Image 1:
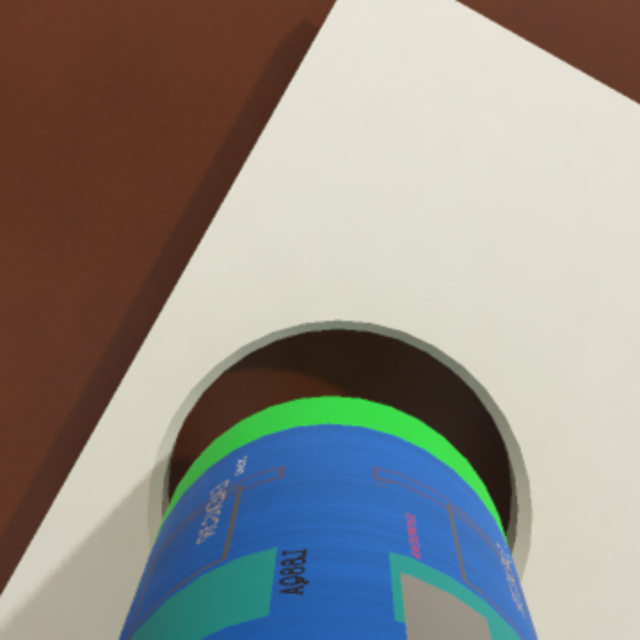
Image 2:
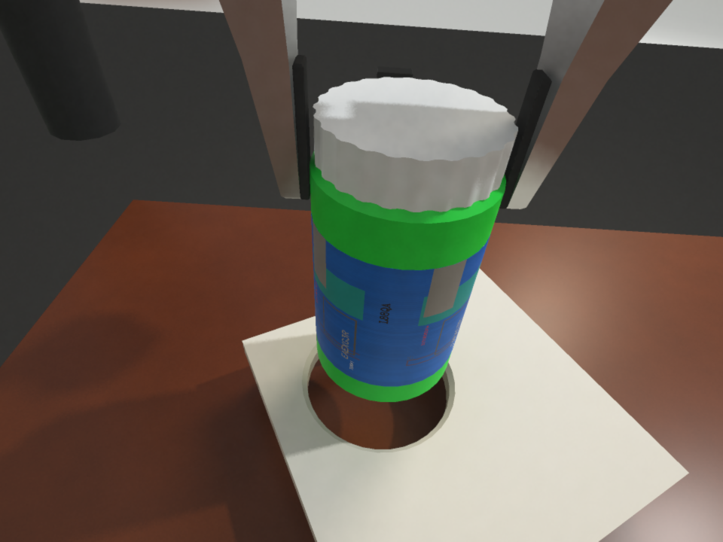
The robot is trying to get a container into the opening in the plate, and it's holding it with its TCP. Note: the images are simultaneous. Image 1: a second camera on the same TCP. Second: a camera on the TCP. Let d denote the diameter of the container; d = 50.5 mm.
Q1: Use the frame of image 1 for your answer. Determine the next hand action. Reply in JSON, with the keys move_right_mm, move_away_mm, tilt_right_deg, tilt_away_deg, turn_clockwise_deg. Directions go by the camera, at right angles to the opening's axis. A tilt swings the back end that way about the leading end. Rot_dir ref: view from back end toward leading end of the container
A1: {"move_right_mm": 1.0, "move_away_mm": 1.6, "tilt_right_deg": 0, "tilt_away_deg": 0, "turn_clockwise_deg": 0}
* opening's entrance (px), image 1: (339, 514)
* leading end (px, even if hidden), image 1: (331, 567)
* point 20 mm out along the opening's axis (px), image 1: (338, 584)
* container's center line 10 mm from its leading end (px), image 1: (330, 608)
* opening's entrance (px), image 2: (378, 376)
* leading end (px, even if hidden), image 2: (382, 345)
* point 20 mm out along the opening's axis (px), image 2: (383, 347)
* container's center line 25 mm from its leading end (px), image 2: (388, 301)
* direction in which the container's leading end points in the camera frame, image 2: [-0.06, 0.73, 0.68]
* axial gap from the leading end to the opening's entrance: 18.7 mm
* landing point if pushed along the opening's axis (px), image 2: (378, 372)
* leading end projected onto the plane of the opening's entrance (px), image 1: (333, 504)
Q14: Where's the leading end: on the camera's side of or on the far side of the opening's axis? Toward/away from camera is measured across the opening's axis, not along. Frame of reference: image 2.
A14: far side
